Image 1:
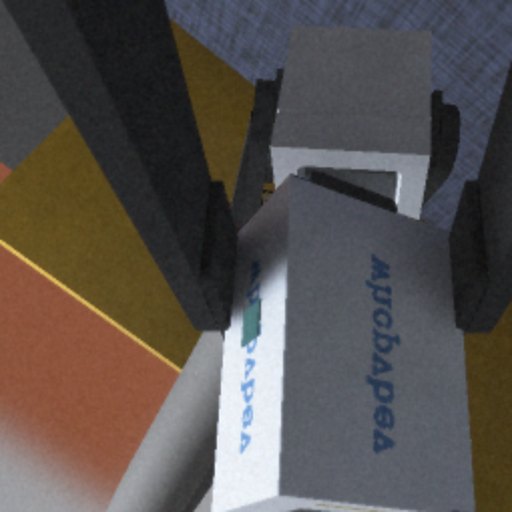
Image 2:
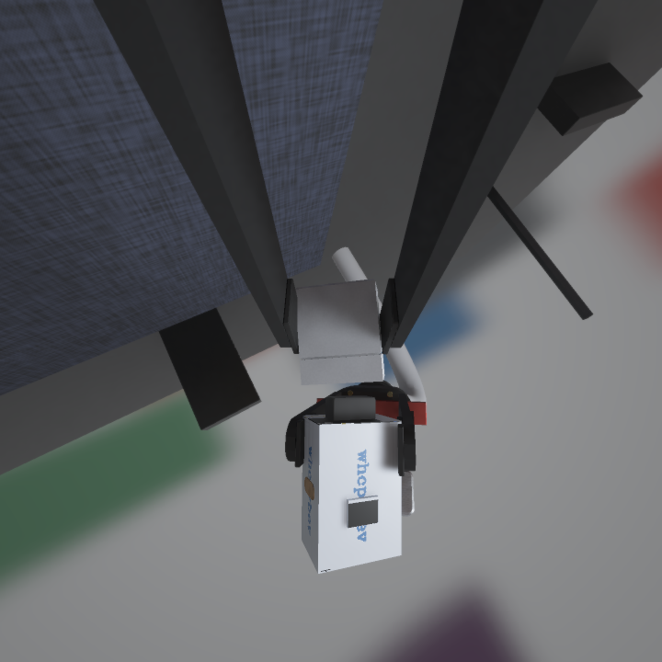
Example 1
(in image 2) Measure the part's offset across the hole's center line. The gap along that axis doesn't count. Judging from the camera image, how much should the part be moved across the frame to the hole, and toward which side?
1.7 mm toward the left
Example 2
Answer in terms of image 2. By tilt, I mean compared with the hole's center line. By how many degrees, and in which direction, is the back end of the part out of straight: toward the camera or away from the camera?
5°, toward the camera
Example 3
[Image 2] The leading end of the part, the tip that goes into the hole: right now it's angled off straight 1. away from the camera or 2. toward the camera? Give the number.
1
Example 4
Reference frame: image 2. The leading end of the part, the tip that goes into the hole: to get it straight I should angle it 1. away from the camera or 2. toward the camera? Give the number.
2
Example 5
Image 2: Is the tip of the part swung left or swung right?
It's swung right.
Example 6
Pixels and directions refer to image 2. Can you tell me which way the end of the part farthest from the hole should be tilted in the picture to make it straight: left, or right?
Right
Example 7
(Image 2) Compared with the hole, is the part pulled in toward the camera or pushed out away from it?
Pushed out
